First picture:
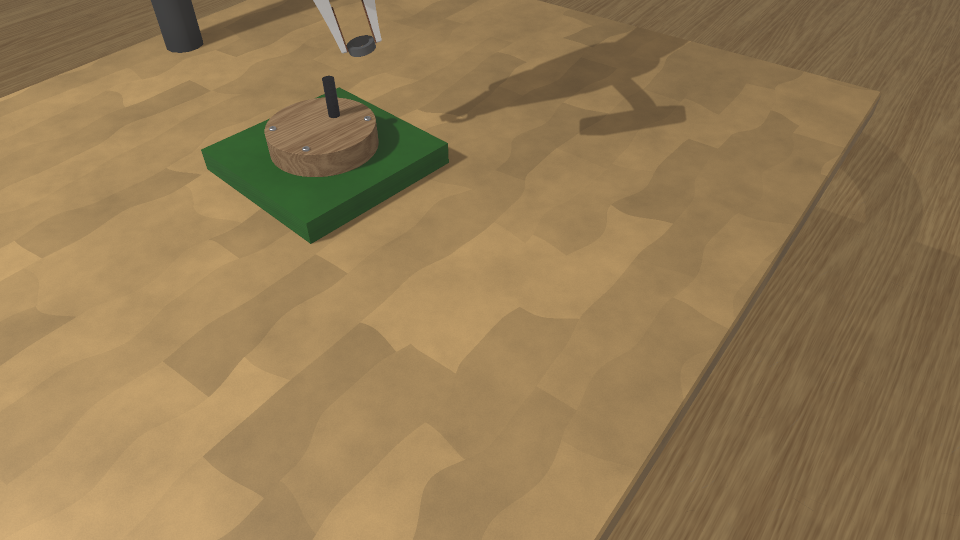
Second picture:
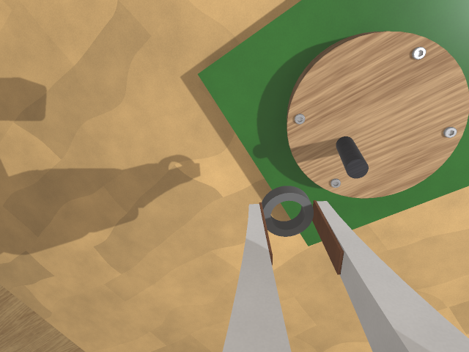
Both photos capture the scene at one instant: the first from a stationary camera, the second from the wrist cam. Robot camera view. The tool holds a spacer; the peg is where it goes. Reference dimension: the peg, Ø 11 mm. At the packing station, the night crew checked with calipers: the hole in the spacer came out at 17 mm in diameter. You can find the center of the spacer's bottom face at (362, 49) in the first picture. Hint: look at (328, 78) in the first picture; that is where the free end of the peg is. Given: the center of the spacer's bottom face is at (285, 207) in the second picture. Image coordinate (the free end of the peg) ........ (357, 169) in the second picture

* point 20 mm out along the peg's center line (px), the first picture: (324, 57)
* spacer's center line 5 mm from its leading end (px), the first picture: (361, 44)
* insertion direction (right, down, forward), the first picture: [0.01, 0.74, 0.68]
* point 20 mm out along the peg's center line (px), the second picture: (366, 186)
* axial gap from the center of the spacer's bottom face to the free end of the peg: 15.1 mm
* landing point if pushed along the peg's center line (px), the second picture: (285, 193)
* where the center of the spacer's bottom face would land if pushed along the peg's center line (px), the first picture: (364, 65)
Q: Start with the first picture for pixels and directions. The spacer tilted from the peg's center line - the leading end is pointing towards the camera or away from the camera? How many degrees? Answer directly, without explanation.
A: away, 1°
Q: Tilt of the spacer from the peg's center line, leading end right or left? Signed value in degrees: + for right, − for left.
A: 11
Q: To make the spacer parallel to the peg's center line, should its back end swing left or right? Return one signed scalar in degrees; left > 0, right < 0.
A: -11
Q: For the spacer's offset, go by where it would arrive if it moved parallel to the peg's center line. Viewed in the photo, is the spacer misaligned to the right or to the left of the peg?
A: Right
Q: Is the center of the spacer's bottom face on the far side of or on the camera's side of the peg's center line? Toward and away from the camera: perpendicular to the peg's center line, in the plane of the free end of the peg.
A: far side
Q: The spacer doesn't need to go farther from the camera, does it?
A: No, it doesn't.
